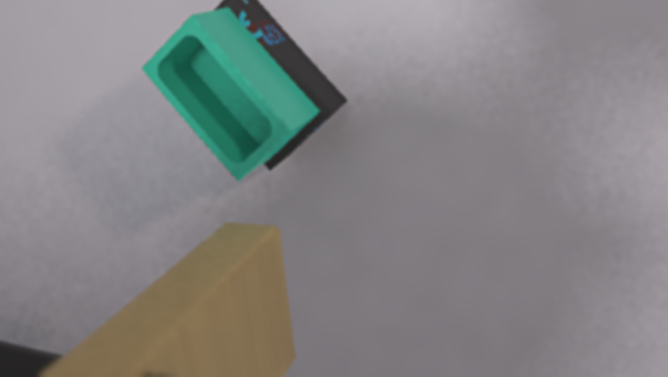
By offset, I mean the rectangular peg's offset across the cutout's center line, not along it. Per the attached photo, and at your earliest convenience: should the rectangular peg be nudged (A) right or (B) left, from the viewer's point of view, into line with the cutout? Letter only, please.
B

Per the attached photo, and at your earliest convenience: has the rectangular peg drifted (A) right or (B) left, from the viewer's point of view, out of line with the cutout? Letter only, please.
A

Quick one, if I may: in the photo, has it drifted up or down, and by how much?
Down, 21.1 mm

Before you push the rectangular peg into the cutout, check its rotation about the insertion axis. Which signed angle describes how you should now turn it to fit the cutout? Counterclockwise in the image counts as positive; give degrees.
+42°

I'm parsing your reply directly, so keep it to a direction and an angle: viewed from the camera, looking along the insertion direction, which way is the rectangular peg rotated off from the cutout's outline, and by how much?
clockwise 42°
